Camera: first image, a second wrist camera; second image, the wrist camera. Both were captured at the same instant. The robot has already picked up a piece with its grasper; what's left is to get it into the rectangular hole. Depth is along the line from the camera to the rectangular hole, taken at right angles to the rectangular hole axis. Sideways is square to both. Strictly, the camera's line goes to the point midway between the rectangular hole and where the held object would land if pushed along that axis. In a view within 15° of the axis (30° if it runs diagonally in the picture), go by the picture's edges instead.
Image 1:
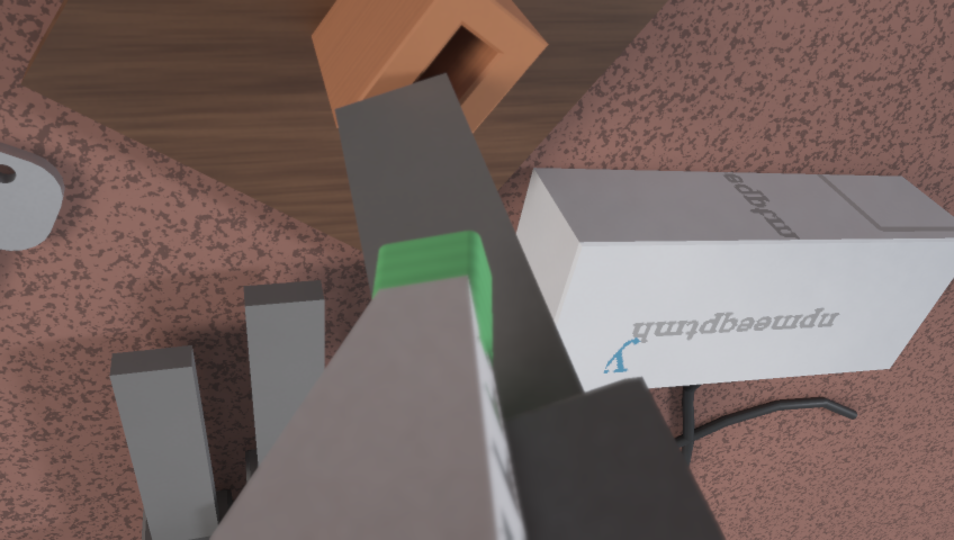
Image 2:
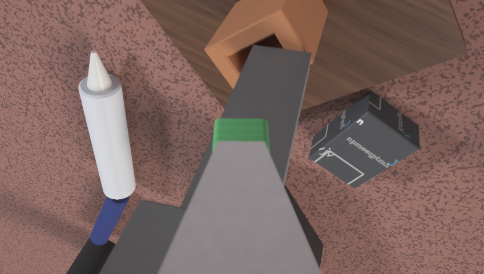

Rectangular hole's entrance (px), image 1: [443, 86]
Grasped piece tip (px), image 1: [397, 111]
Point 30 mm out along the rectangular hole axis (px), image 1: [506, 206]
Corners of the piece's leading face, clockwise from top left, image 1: [334, 109], [446, 72], [457, 112], [350, 147]
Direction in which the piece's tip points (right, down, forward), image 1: [-0.23, -0.65, 0.72]
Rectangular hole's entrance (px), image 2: [256, 56]
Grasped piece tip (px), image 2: [281, 59]
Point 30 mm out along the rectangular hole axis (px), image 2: [223, 124]
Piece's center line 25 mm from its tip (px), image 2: [263, 113]
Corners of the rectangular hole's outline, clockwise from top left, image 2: [227, 57], [274, 34], [287, 55], [240, 76]
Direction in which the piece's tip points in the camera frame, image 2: [0.24, -0.65, 0.72]
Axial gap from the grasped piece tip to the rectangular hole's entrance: 0.6 mm
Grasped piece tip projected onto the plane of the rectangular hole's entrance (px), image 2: [281, 58]
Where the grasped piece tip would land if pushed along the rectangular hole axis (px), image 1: [396, 109]

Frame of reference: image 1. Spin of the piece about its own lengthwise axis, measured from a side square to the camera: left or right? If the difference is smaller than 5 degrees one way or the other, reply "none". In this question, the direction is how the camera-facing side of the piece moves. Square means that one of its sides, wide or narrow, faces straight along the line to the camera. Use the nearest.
none

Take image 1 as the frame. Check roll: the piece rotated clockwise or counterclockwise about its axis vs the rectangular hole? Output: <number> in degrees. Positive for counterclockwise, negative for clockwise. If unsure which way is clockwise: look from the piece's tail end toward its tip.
-35

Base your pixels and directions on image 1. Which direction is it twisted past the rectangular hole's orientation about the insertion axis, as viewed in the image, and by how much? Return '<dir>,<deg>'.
clockwise,35

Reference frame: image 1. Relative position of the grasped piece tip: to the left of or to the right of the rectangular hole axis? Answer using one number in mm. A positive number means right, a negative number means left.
-7.3

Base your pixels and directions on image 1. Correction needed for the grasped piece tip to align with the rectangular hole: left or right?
Right

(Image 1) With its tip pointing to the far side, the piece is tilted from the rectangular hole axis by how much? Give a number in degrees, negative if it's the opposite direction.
-1

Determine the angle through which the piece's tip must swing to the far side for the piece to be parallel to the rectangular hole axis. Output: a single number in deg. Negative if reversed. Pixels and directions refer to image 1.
1

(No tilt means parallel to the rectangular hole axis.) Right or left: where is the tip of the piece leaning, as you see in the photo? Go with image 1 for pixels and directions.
right
